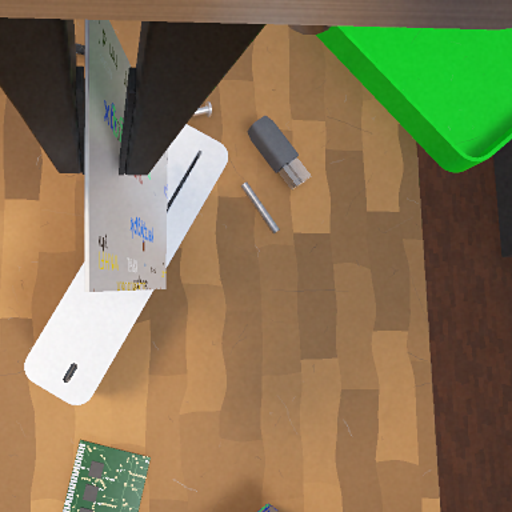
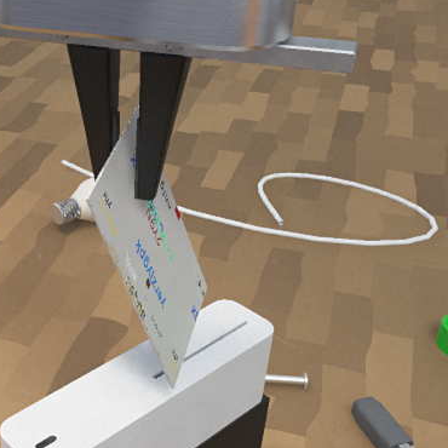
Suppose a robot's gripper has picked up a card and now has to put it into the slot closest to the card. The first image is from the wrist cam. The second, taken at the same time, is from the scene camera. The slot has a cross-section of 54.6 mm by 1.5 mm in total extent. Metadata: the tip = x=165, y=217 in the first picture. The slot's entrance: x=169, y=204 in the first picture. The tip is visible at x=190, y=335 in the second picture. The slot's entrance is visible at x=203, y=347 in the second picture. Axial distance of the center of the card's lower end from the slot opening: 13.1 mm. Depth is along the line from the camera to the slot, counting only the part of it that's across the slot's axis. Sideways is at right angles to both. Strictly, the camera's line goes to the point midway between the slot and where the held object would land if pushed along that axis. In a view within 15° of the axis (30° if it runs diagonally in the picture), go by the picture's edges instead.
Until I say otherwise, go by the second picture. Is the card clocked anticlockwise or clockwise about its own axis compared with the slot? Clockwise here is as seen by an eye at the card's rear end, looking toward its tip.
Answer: anticlockwise

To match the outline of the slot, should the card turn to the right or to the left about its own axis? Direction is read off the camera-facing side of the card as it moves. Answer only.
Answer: left

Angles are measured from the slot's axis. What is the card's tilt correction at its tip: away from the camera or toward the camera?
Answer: The tip needs 7° toward the camera.

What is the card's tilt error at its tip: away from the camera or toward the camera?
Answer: The tip is off by 7° away from the camera.

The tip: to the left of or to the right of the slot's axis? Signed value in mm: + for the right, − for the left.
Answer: -5.2

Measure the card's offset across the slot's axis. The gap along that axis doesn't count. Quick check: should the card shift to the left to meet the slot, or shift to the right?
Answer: It should shift to the right.

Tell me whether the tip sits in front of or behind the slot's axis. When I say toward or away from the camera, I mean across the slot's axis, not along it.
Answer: in front

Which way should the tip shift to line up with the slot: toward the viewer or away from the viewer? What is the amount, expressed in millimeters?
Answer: 9.2 mm away

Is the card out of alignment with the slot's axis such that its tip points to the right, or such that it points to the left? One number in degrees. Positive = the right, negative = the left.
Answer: +20

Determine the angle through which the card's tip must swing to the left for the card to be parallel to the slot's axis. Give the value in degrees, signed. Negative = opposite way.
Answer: +20
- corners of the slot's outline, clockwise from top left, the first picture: x=198, y=150, x=201, y=152, x=138, y=260, x=135, y=258
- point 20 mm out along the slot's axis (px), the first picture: x=178, y=184
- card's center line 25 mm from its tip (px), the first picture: x=152, y=204
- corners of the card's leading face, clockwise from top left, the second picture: x=204, y=289, x=206, y=289, x=175, y=386, x=172, y=386
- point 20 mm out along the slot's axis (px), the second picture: x=207, y=308
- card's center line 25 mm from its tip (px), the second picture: x=171, y=287
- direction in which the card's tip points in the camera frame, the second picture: [0.38, 0.75, 0.54]
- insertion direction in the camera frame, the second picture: [0.02, 0.84, 0.55]
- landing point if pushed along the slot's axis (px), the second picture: x=188, y=361
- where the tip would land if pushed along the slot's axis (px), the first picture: x=160, y=228

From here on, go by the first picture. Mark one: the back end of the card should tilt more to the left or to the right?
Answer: right

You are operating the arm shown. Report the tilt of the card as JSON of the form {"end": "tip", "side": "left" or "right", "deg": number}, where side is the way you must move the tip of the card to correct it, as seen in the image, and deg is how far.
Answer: {"end": "tip", "side": "left", "deg": 13}
